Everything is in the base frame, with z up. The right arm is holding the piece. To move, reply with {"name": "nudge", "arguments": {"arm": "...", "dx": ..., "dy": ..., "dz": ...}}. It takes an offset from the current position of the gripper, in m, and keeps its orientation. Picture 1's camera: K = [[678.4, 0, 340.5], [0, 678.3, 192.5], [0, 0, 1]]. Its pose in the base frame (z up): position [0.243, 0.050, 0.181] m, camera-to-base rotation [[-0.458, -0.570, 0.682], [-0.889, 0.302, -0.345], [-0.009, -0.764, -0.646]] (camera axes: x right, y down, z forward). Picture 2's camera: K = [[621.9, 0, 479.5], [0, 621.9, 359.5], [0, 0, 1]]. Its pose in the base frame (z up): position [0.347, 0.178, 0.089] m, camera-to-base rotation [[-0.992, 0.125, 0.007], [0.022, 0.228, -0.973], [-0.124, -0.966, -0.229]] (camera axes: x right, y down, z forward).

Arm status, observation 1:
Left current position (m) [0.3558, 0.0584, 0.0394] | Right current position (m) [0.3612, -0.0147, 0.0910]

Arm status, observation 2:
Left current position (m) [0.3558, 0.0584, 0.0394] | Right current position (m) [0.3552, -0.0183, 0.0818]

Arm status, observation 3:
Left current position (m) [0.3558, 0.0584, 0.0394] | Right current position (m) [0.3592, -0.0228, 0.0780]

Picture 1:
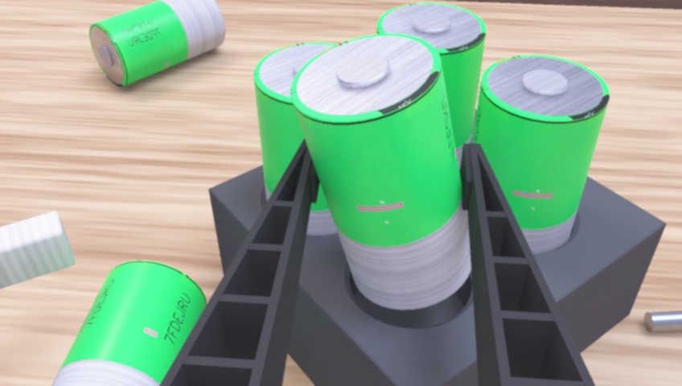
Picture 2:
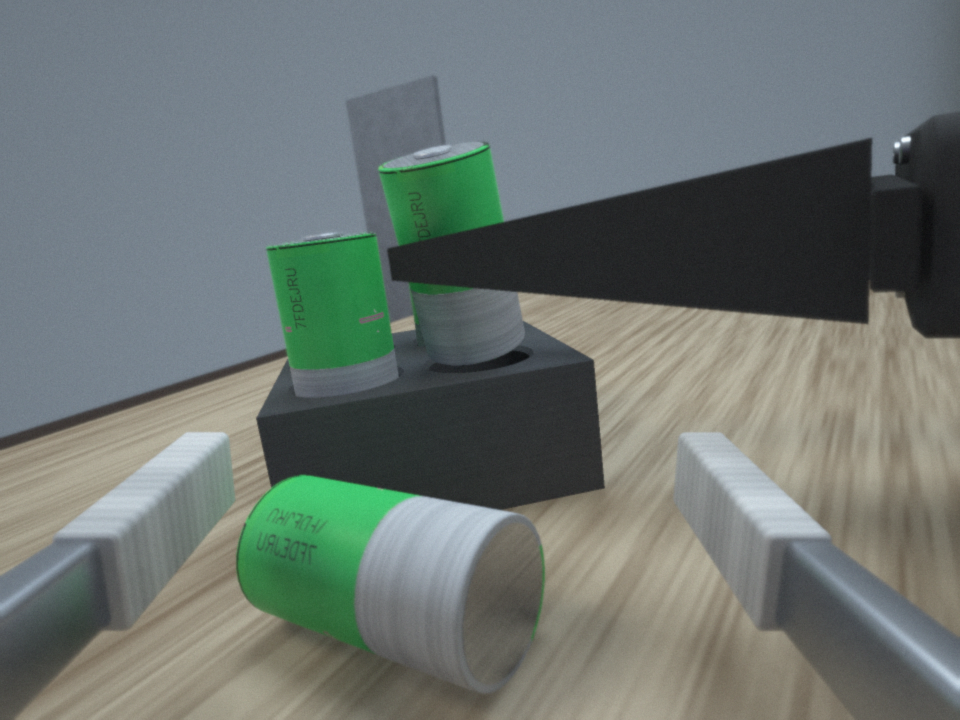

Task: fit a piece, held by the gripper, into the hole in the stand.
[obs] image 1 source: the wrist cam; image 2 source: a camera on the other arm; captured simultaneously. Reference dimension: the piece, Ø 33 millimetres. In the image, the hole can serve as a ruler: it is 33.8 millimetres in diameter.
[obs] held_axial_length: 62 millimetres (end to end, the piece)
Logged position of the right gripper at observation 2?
[0.3552, -0.0183, 0.0818]

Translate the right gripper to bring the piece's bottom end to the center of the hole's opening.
{"name": "nudge", "arguments": {"arm": "right", "dx": -0.0002, "dy": 0.0002, "dz": -0.0052}}

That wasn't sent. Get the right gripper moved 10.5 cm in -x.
{"name": "nudge", "arguments": {"arm": "right", "dx": -0.1050, "dy": 0.0000, "dz": 0.0000}}
